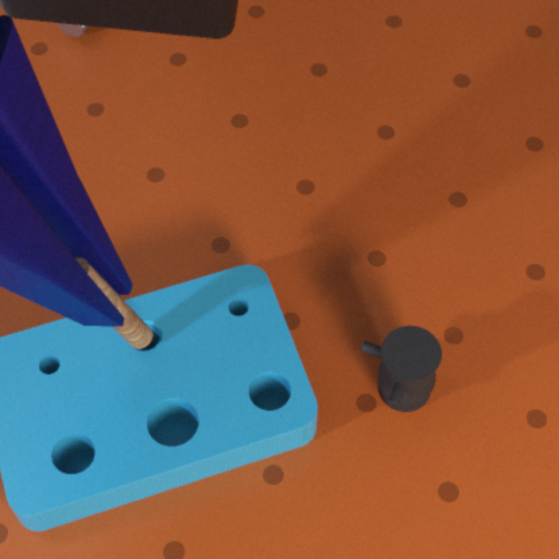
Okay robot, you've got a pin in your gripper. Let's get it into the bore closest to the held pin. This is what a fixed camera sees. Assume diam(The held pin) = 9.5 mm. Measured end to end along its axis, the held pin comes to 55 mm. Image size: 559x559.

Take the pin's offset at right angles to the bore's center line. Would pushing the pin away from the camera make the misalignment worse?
No
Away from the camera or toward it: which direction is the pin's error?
Toward the camera.
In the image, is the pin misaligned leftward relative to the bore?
Yes
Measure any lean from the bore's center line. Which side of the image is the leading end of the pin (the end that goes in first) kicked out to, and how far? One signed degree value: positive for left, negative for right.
-16°
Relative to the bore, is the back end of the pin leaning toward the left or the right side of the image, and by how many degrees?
Toward the left side, 16 degrees
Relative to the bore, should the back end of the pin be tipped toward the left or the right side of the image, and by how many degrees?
Toward the right side, 16 degrees
